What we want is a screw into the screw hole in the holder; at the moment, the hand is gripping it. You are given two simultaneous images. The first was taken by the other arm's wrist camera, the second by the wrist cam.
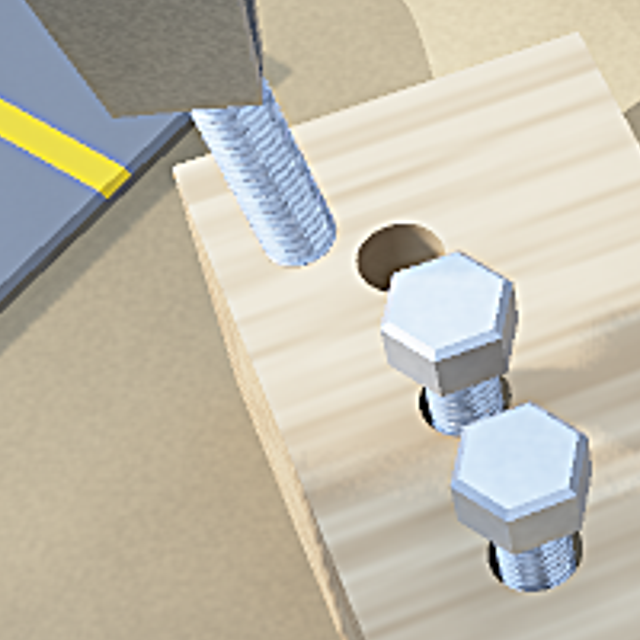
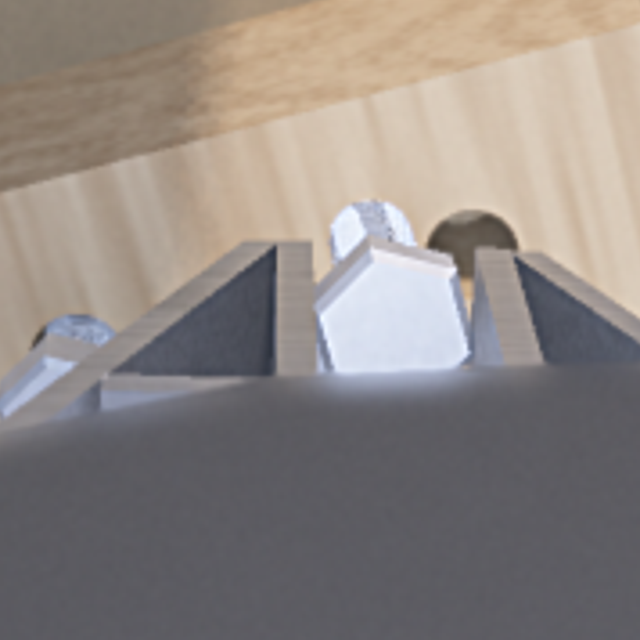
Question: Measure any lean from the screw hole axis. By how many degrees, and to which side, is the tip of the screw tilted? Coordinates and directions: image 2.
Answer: 2° to the left
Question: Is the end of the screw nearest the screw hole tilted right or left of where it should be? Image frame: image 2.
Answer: left
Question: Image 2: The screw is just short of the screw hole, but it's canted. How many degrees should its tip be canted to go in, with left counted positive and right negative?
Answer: -2°
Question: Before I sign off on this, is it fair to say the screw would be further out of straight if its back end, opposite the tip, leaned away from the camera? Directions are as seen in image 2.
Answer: No
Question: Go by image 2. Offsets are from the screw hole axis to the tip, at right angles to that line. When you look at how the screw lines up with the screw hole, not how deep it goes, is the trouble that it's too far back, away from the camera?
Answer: No
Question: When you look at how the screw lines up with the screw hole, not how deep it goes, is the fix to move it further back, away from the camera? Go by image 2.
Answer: Yes
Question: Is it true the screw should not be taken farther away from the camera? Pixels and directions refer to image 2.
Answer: No
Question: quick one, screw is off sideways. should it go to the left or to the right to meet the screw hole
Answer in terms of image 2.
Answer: to the right
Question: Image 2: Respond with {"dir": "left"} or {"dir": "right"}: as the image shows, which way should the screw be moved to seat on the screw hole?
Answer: {"dir": "right"}
